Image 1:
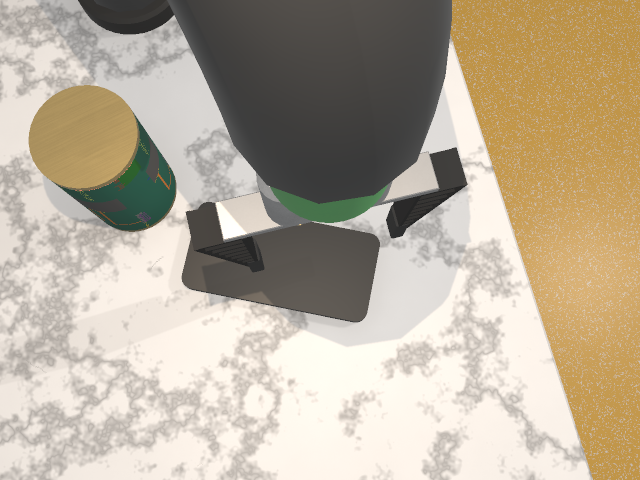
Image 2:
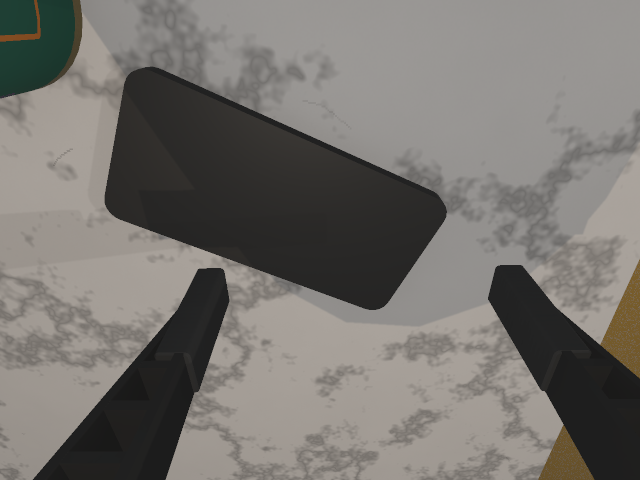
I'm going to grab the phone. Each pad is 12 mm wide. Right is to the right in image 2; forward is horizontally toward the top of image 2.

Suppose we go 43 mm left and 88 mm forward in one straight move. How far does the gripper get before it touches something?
About 86 mm
